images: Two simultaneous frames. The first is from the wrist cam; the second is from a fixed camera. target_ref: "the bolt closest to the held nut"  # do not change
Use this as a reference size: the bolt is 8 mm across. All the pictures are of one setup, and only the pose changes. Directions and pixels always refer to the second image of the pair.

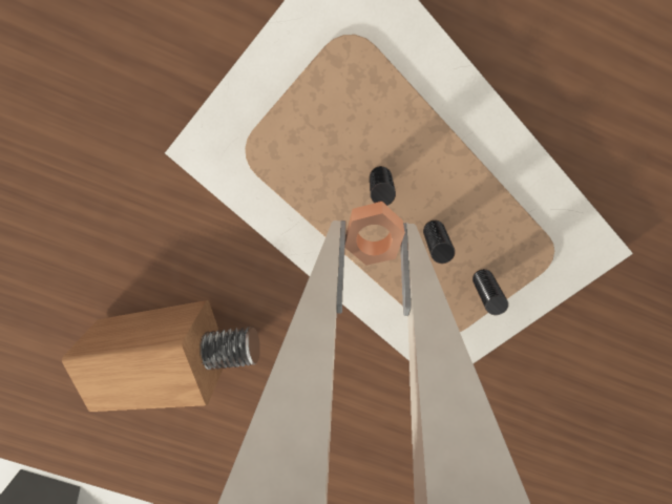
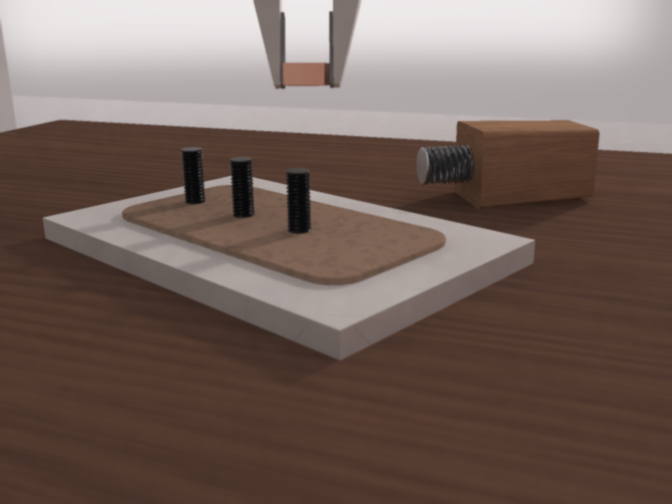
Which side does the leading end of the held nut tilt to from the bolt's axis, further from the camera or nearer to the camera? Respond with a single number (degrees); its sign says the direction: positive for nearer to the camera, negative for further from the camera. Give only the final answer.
+6

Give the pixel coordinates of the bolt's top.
(297, 170)

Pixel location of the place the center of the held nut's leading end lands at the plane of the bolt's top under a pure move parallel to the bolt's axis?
(308, 170)

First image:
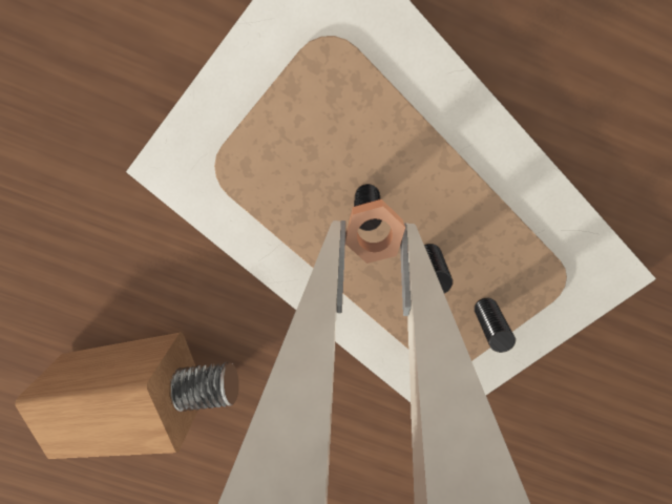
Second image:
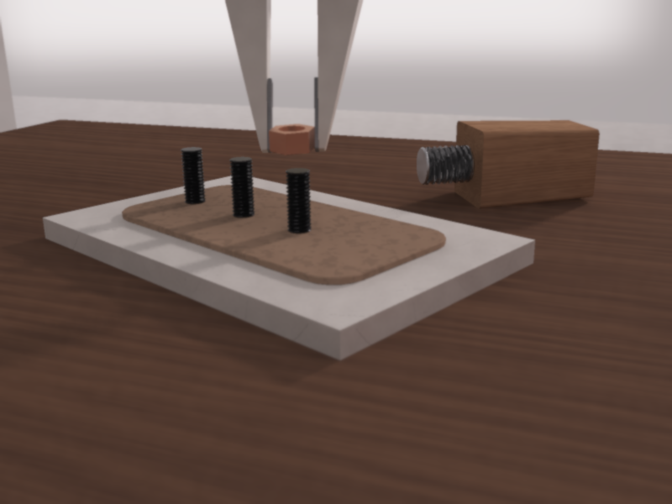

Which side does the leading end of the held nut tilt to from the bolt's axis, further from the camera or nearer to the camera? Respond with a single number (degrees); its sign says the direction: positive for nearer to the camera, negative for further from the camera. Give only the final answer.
-3

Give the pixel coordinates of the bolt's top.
(297, 170)

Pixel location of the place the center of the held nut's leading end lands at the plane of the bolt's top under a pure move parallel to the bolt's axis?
(293, 170)

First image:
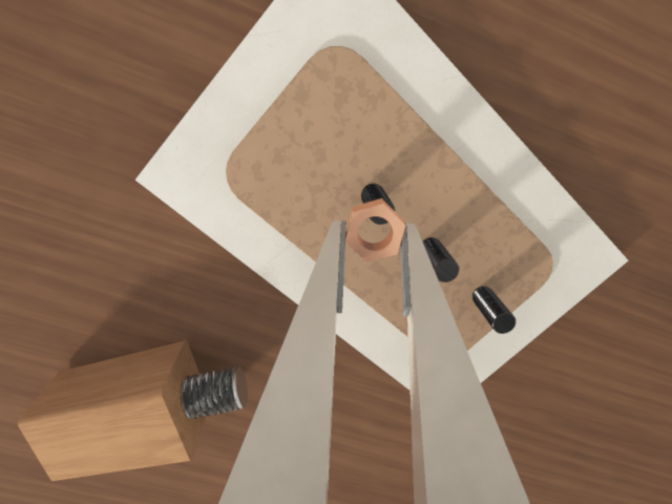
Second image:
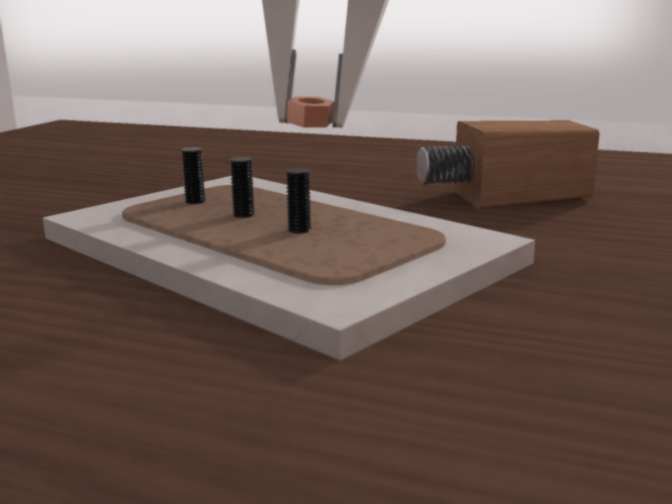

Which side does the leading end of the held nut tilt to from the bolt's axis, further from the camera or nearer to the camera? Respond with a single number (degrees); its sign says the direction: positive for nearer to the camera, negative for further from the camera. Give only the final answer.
-5

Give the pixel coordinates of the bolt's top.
(297, 170)

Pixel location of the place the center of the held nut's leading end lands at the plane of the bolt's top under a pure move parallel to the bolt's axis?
(311, 170)
